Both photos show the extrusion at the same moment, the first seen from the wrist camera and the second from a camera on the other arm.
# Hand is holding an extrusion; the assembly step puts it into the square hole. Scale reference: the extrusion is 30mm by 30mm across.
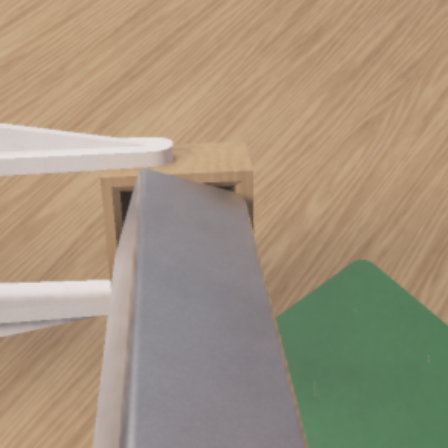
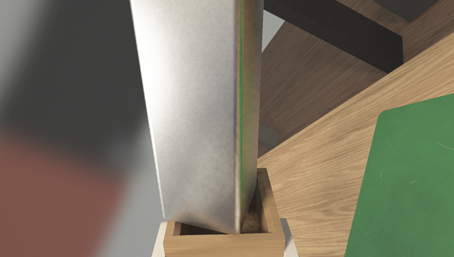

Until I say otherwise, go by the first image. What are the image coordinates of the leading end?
(178, 230)
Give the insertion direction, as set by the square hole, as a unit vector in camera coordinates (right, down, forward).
[-0.05, -0.46, 0.89]
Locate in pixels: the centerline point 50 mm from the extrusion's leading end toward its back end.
(183, 322)
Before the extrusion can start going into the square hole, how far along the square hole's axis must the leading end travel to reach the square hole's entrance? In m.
0.001 m
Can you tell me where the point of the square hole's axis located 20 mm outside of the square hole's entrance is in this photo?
(182, 276)
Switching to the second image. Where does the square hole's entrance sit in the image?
(223, 199)
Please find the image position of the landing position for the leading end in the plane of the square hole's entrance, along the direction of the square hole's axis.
(212, 199)
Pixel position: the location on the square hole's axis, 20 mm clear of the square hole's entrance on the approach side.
(222, 157)
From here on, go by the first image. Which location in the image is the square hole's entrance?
(180, 243)
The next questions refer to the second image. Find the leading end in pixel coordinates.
(212, 198)
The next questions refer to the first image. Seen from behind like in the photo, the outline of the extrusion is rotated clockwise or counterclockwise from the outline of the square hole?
clockwise
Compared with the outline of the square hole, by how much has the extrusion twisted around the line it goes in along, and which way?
Clockwise, 19°.
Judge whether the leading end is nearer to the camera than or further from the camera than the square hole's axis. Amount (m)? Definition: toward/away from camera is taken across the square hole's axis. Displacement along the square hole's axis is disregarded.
Nearer, 0.004 m
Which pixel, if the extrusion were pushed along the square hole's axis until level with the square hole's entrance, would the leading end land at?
(178, 230)
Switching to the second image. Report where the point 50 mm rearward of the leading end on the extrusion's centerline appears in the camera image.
(207, 77)
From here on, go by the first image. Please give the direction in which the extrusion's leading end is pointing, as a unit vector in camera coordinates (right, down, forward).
[-0.05, -0.46, 0.89]
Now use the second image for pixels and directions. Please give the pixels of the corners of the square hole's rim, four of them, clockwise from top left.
(187, 176), (257, 174), (268, 228), (179, 231)
